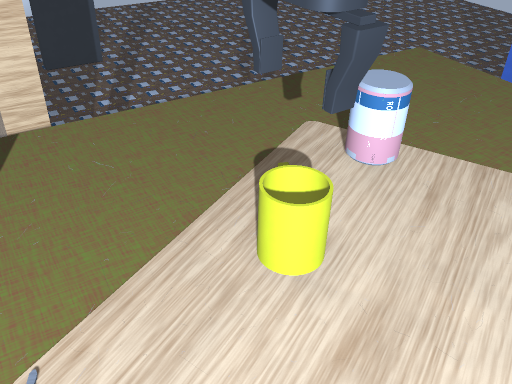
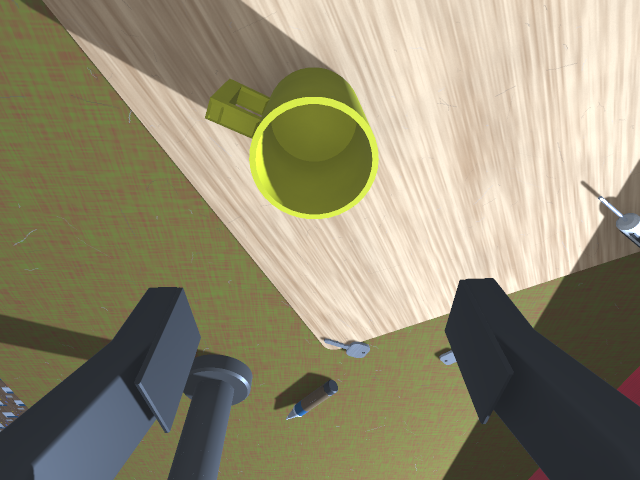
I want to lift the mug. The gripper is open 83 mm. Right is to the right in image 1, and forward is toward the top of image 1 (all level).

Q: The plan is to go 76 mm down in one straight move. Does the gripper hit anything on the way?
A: No.
